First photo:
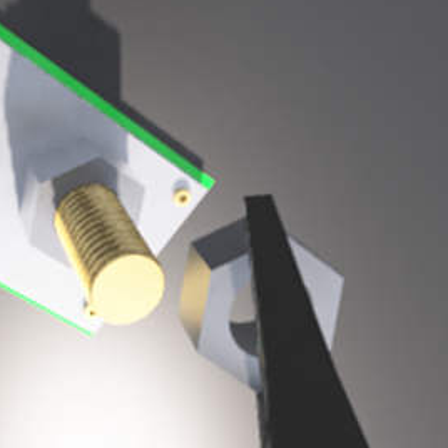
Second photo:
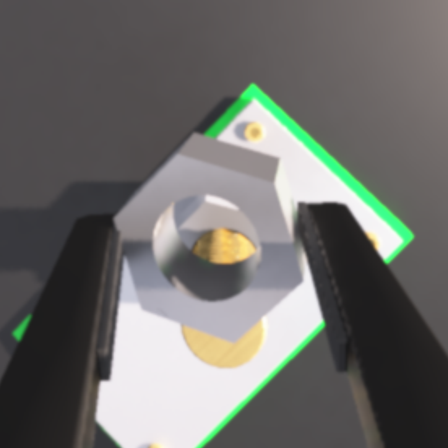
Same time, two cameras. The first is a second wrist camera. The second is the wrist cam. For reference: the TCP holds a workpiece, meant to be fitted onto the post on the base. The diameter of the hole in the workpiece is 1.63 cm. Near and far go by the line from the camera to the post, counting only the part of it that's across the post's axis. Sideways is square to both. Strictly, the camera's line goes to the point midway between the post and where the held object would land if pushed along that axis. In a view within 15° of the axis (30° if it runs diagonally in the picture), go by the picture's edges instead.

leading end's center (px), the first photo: [245, 282]
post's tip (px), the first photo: [128, 289]
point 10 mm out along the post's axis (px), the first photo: [144, 319]
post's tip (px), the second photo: [223, 326]
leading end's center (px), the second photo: [219, 216]
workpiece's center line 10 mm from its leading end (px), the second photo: [209, 239]
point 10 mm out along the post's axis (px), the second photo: [222, 353]
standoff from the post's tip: 7.3 mm
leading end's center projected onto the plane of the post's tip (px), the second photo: [220, 204]
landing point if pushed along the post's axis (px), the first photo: [230, 263]

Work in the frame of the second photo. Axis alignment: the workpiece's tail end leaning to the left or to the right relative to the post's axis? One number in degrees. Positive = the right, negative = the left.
-8

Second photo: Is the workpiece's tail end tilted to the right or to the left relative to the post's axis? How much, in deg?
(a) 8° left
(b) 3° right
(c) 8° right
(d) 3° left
a

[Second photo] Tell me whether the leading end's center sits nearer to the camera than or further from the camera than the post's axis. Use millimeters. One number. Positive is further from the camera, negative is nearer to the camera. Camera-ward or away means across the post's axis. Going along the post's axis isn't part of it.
-21.7

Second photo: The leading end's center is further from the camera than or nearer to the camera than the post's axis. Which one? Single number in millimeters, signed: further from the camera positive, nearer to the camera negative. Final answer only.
-21.7

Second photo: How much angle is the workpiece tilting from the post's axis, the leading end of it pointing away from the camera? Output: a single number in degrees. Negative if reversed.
-5

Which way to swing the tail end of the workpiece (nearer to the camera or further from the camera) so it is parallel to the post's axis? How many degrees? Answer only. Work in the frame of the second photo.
5° nearer
